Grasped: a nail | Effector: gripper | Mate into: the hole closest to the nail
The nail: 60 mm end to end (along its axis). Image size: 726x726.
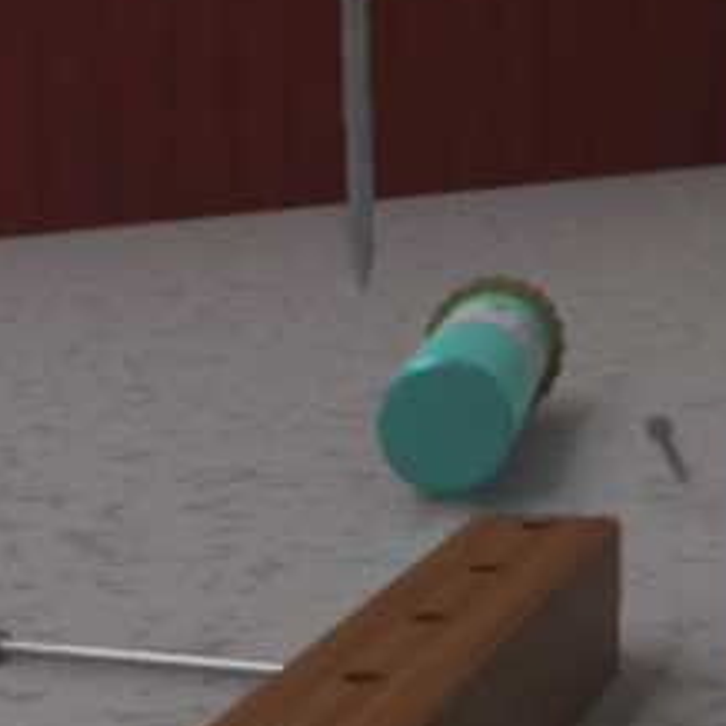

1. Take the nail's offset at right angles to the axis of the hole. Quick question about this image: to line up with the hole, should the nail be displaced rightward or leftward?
It should be displaced leftward.
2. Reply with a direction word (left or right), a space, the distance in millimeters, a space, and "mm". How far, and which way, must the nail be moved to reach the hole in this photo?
left 1.0 mm
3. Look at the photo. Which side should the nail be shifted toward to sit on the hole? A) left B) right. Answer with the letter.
A
